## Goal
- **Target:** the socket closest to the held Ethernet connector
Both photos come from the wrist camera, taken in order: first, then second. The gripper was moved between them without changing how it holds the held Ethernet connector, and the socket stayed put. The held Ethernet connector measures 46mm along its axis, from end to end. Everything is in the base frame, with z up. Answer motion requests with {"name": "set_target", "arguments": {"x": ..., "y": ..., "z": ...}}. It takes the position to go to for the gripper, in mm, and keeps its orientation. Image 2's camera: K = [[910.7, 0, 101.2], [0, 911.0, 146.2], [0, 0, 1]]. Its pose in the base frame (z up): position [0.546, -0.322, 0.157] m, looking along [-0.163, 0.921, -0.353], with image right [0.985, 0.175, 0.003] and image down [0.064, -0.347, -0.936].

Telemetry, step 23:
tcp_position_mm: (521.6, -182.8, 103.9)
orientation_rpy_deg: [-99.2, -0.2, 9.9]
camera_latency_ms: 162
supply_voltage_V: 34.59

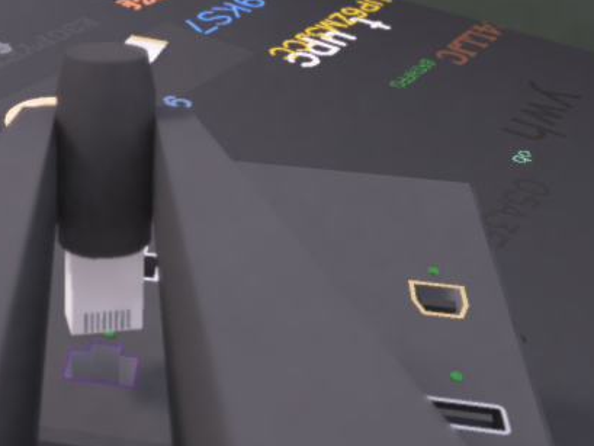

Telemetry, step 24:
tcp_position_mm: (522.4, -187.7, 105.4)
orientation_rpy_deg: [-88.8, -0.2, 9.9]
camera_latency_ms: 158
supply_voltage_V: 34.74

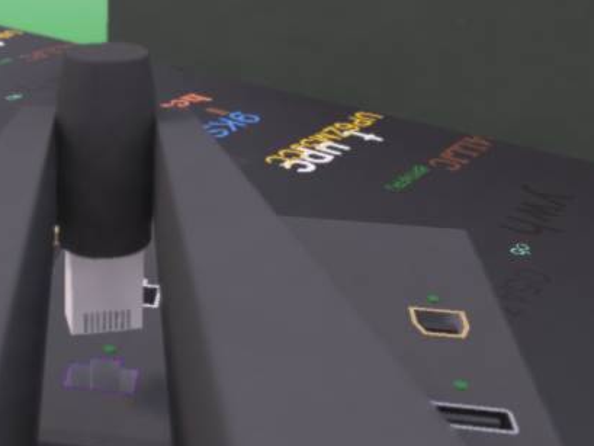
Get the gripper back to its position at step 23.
{"name": "set_target", "arguments": {"x": 521.6, "y": -182.8, "z": 103.9}}
